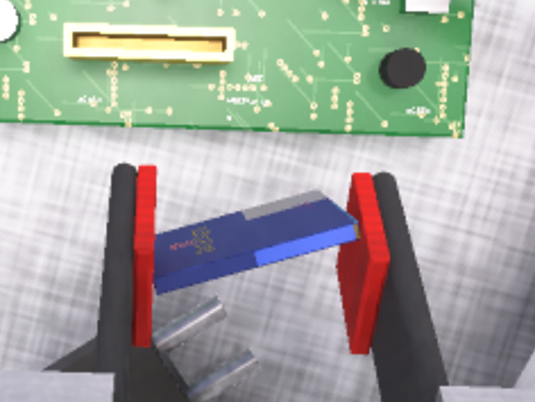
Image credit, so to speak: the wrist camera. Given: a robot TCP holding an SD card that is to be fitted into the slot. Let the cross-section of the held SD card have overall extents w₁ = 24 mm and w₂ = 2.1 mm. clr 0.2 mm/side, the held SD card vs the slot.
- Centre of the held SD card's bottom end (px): [236, 219]
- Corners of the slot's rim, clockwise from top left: [71, 31], [226, 36], [225, 52], [71, 47]
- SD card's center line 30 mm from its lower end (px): [255, 255]
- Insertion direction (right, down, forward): [0.01, -0.17, 0.99]
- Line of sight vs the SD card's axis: 9°
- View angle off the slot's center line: 4°
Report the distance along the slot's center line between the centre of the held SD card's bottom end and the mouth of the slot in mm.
Unclear when looking along the axis: roughly 18 to 36 mm. A look from the side would help.
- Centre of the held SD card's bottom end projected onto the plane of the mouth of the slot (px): [227, 206]
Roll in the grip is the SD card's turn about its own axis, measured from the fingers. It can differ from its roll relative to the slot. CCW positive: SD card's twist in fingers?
+18°
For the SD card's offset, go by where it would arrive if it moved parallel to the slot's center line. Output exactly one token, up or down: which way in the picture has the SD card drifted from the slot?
down
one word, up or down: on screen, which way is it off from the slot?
down
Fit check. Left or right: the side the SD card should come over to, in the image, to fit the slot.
Left
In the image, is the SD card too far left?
No
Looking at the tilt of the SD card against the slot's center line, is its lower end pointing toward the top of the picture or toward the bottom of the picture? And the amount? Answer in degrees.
Up, 2°
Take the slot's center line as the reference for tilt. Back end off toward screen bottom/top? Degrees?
Toward screen bottom, 2°
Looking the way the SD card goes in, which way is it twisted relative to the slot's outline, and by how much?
Counterclockwise, 18°
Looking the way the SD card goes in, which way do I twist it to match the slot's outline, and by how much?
Clockwise, 18°
